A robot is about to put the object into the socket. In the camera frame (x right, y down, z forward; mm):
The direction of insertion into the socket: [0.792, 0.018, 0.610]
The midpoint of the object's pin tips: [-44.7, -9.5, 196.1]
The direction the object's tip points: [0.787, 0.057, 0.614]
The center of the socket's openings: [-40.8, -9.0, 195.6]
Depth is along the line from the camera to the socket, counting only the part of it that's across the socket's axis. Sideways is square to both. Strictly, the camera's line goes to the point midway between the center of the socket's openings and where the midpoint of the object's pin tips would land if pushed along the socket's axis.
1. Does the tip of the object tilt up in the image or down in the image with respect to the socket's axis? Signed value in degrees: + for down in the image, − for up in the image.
2
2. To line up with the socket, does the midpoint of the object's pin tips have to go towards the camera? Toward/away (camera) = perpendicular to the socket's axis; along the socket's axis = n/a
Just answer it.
yes
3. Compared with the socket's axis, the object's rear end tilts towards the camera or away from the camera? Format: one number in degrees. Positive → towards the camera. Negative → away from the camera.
0
